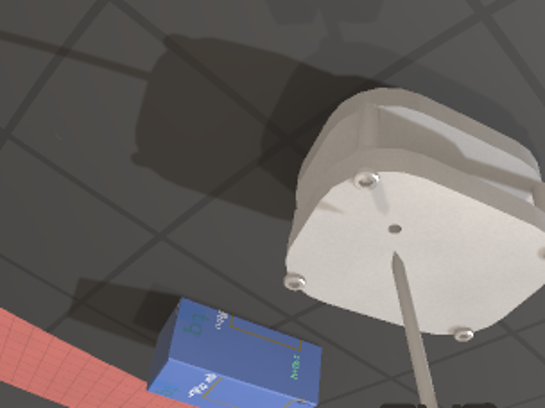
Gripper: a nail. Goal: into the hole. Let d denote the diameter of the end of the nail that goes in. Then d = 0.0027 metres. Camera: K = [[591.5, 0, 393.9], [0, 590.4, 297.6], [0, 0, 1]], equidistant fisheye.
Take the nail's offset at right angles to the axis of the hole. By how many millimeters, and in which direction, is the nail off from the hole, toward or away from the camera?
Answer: 1.3 mm toward the camera
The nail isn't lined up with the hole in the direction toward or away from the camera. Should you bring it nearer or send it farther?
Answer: Farther
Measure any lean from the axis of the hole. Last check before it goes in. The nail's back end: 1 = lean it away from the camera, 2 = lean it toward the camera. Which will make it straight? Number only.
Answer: 1
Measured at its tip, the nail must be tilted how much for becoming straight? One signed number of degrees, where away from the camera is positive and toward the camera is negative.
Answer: -7°
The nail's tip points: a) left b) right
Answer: a
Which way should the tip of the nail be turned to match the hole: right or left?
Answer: Right
